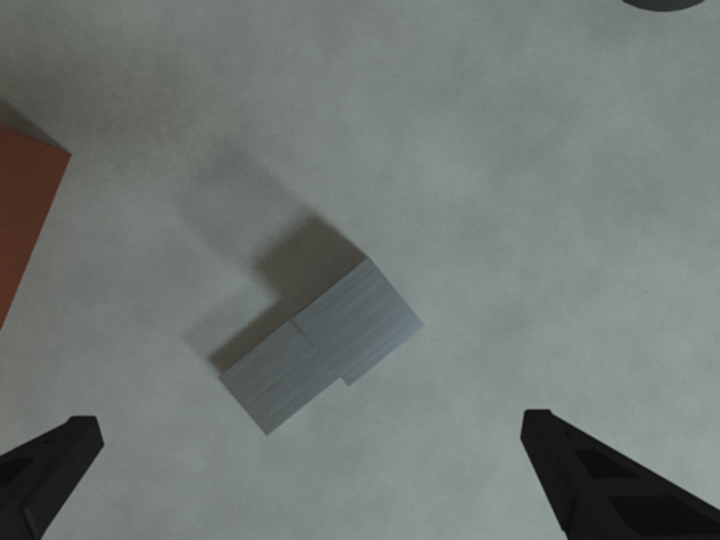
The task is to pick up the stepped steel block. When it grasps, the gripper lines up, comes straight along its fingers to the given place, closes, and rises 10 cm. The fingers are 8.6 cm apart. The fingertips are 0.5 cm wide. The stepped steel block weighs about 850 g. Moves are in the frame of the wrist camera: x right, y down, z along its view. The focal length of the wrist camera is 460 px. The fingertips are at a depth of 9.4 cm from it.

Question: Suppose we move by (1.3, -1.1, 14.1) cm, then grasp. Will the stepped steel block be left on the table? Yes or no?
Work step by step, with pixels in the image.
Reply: Open fingertips: (283, 312) and (450, 309)
Their height above the table: 1.4 cm
Way in: clear.
The fingers overlap it by 3.4 cm from their tips.
Width at the pads: 6.2 cm
Once gripped, the pads press on it about 25° from head-on.
Weight: about 850 g
Center of mass: (336, 331)
The pads can hold that.
Answer: No

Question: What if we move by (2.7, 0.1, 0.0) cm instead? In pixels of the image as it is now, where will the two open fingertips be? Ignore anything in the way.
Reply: (231, 436) and (650, 429)

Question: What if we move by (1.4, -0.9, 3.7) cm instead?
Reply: (223, 353) and (523, 349)

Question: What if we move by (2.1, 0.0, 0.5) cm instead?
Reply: (212, 422) and (610, 416)
